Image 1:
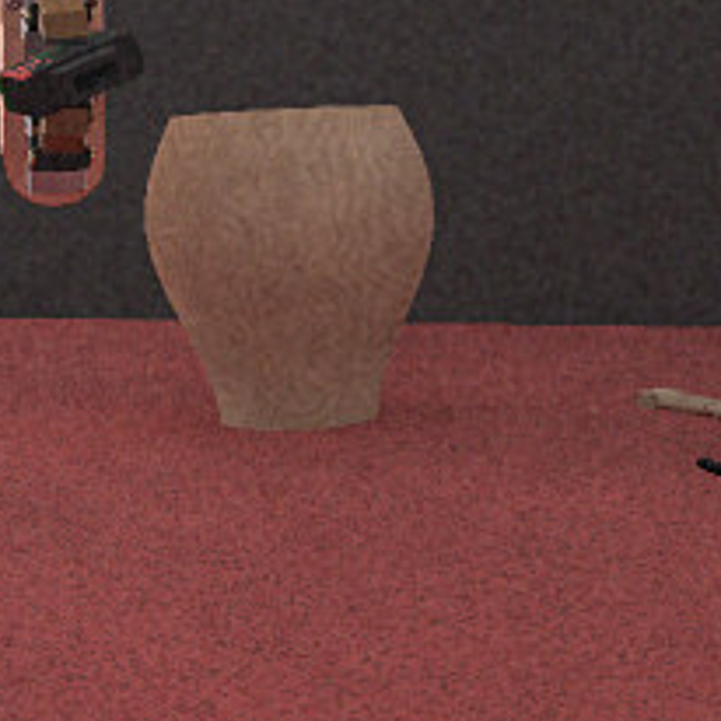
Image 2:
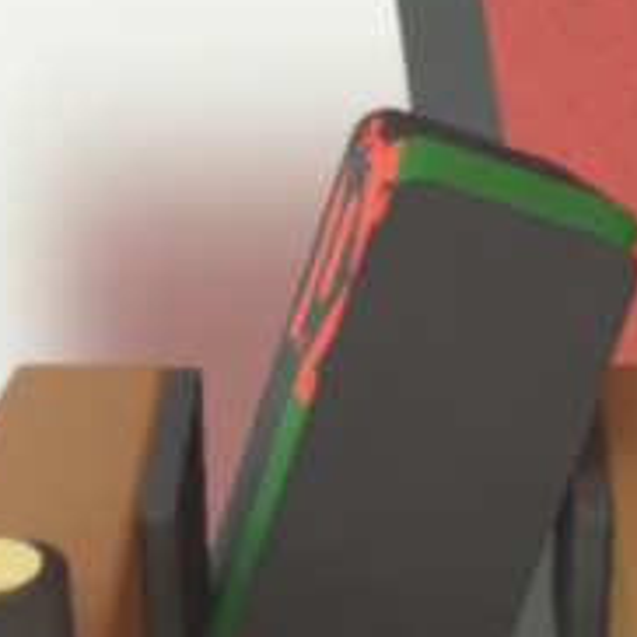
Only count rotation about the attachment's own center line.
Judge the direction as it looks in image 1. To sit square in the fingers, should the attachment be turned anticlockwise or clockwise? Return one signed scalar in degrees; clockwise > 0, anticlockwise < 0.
19.0

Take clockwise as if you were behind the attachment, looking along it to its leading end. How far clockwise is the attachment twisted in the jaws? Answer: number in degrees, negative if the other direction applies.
19.0

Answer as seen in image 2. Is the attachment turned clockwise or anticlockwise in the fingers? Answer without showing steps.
Clockwise
